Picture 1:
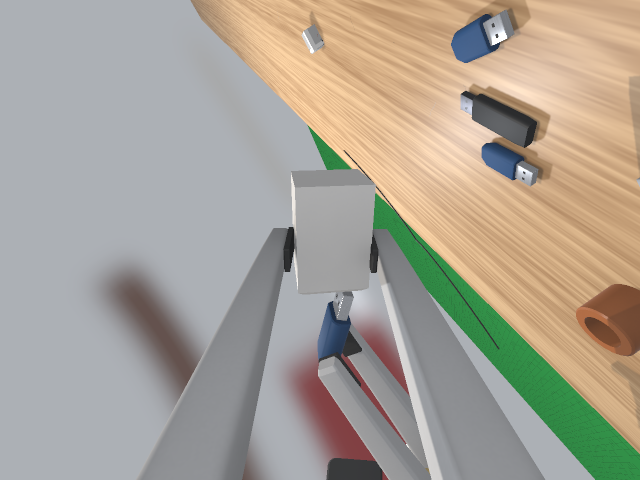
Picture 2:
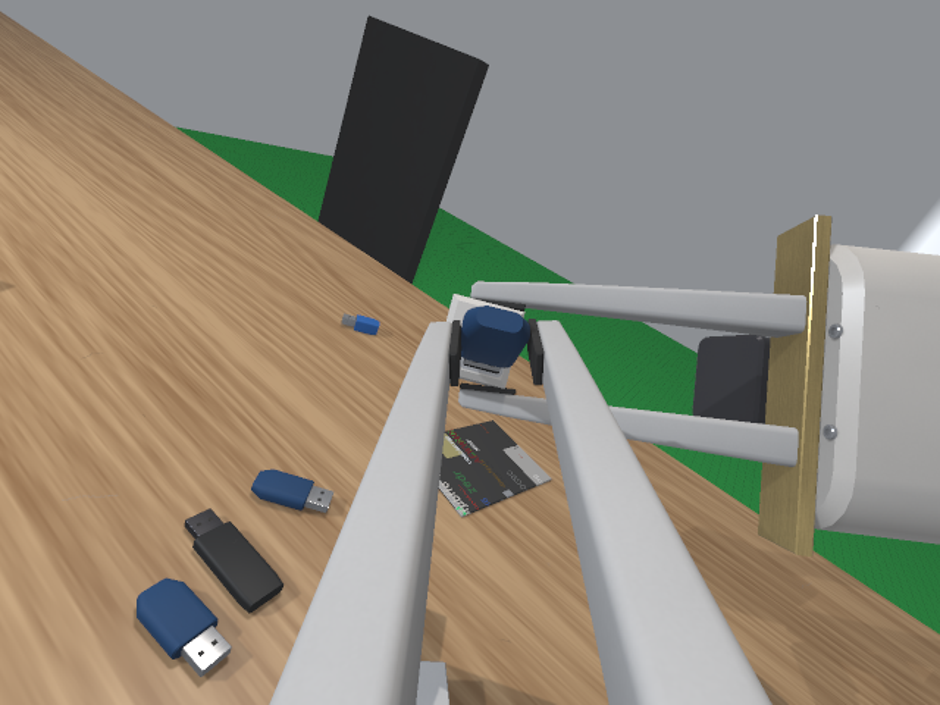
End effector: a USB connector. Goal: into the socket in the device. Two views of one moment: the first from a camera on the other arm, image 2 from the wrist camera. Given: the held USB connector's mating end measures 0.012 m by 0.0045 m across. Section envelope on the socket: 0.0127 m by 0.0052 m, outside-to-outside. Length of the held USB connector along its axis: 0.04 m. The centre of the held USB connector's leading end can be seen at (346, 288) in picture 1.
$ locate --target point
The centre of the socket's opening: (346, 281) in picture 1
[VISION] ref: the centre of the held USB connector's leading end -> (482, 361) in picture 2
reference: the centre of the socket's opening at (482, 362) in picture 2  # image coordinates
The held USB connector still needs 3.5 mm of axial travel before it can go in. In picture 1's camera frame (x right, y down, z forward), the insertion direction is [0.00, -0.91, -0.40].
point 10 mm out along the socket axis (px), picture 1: (345, 301)
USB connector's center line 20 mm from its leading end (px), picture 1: (335, 327)
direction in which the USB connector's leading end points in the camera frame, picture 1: [0.22, -0.91, -0.35]
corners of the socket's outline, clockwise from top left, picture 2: (466, 350), (502, 359), (498, 374), (462, 364)
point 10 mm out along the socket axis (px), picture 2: (483, 360)
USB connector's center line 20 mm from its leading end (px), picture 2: (490, 343)
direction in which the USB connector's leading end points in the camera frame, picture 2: [-0.08, 0.29, 0.95]
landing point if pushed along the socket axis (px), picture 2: (482, 362)
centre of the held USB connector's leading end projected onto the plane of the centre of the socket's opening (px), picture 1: (346, 281)

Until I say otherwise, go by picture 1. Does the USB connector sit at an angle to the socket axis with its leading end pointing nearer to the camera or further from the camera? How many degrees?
4° further

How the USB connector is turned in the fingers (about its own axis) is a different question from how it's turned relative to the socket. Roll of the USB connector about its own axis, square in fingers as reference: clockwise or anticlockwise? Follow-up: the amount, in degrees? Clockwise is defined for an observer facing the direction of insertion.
13° clockwise

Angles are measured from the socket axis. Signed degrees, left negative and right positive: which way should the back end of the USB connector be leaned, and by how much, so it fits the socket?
+13°

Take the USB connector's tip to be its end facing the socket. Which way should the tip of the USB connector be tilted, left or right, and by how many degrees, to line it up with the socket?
Left, 13 degrees
